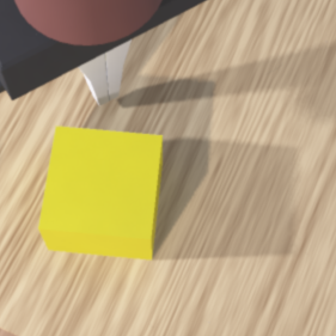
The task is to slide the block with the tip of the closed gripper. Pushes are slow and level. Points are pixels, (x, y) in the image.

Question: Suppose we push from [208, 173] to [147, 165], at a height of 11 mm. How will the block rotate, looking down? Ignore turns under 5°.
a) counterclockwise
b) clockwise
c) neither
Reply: a
